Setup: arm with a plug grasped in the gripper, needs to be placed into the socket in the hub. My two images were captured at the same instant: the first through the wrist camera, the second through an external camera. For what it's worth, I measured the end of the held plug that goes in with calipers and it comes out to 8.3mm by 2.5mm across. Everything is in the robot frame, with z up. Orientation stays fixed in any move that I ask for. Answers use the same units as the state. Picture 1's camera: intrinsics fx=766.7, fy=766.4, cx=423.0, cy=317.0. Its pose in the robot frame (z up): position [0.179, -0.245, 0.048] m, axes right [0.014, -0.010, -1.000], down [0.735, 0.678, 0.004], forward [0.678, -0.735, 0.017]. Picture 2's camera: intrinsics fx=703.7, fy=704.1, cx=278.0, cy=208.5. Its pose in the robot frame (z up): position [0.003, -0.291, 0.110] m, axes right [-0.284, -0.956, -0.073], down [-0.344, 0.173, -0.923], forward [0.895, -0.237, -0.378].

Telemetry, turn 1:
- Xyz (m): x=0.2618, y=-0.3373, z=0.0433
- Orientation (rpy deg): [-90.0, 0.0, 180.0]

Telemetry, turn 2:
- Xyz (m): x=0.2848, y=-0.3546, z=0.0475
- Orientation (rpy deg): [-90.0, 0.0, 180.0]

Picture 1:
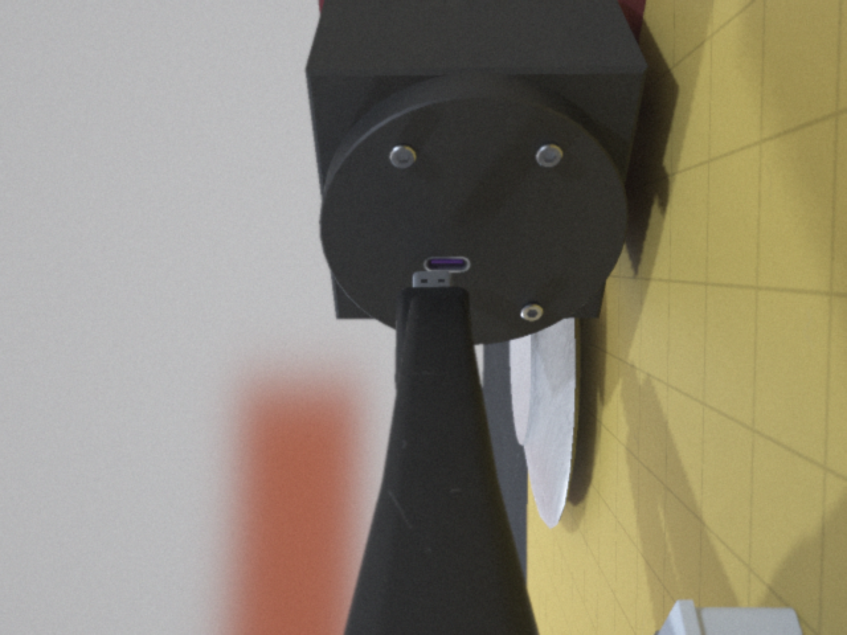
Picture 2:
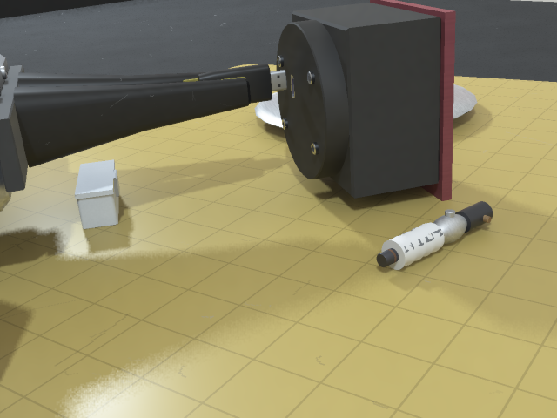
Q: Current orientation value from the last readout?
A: [-90.0, 0.0, 180.0]
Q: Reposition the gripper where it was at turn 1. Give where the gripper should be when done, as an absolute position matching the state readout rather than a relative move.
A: x=0.2618, y=-0.3373, z=0.0433
